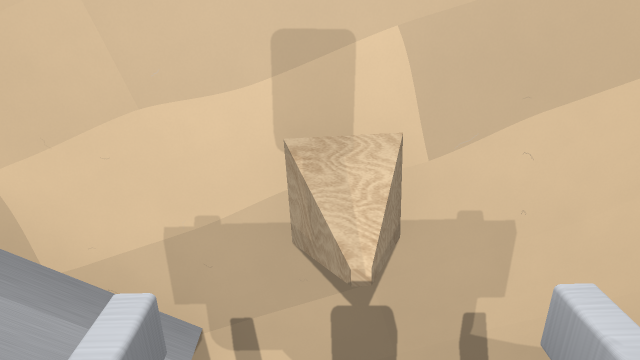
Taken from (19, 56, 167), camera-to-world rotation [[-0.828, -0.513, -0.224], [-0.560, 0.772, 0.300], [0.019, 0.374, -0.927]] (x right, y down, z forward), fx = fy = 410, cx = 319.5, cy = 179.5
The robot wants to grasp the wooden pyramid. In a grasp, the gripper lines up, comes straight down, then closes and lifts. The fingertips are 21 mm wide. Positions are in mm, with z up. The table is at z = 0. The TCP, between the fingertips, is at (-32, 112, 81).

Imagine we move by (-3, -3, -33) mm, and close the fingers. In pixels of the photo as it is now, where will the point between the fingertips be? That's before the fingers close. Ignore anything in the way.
(359, 249)

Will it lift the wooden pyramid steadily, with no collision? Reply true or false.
true

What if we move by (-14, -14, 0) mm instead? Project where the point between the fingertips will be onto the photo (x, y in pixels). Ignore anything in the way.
(429, 308)

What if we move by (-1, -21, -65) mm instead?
(373, 171)

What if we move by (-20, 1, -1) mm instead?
(409, 349)

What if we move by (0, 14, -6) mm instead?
(324, 338)

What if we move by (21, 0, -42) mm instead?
(293, 209)
